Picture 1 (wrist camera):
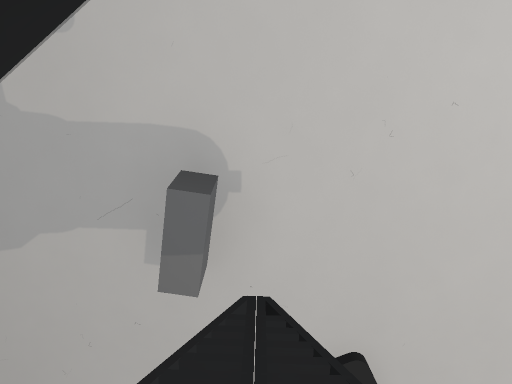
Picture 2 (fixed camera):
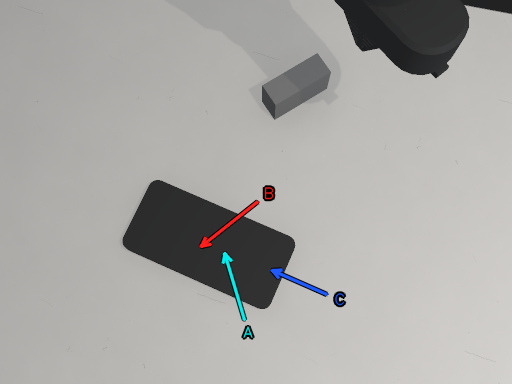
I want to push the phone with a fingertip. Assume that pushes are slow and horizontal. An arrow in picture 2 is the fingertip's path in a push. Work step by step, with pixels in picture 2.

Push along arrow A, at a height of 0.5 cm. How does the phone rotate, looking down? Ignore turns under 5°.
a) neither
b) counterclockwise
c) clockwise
Center of mass: (209, 243)
Path: (244, 319) to (224, 253)
Looking along the push, its line passes 1.1 cm right of the center of mass.
Pushing on the right turns it counterclockwise.
Answer: b
